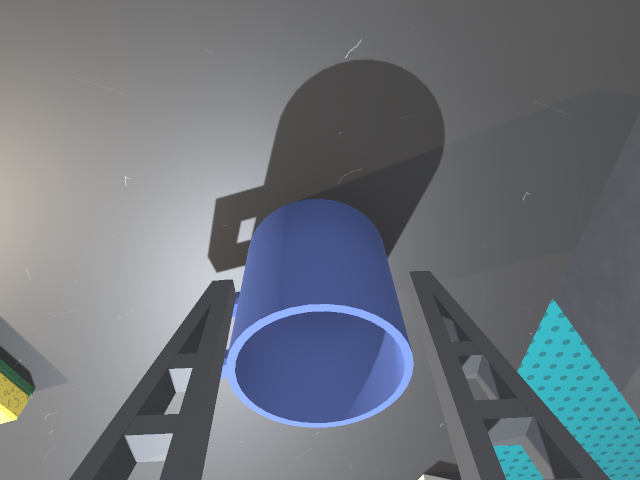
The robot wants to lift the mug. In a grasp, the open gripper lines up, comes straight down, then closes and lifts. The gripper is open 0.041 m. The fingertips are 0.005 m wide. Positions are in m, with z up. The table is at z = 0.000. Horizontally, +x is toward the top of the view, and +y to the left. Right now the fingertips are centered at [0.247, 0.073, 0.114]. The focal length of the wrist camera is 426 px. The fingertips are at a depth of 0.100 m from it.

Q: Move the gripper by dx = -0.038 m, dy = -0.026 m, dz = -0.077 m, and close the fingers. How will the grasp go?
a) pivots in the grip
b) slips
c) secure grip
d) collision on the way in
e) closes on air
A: d

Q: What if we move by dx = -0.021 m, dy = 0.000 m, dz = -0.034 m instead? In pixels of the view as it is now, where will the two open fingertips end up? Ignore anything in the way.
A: [256, 270] and [380, 264]

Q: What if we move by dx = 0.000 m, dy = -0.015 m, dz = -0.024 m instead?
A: [301, 230] and [445, 224]
